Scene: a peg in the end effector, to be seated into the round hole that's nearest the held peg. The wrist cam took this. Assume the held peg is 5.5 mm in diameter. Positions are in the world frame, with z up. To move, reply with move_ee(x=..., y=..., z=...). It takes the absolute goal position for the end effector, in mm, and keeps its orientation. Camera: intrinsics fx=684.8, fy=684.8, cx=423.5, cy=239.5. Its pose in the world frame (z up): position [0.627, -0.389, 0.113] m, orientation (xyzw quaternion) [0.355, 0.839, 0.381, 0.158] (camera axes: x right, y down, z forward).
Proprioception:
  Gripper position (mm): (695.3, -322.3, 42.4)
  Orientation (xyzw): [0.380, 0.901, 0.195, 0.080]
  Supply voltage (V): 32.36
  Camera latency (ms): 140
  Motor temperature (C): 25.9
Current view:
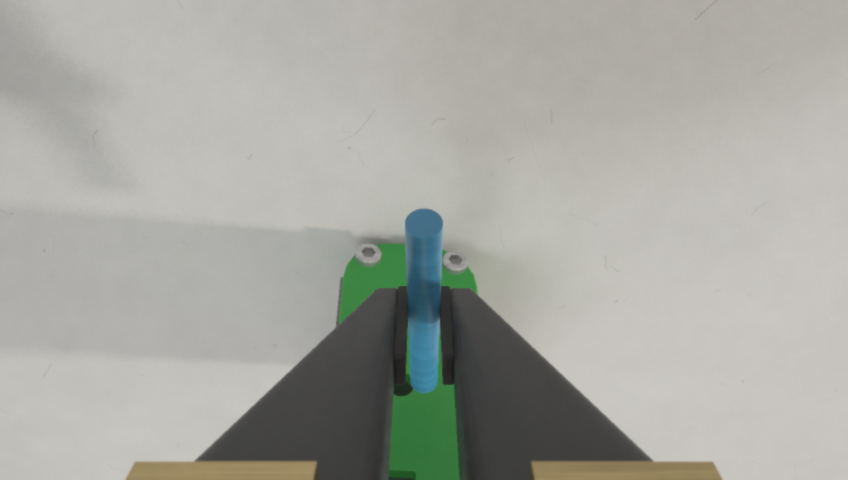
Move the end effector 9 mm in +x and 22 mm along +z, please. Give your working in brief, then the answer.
Now at (695.3, -322.3, 42.4)
Move by (9.0, 0.0, 22.0)
x: 695.3 + 9.0 = 704.3
y: -322.3 + 0.0 = -322.3
z: 42.4 + 22.0 = 64.4
So: move_ee(x=704.3, y=-322.3, z=64.4)
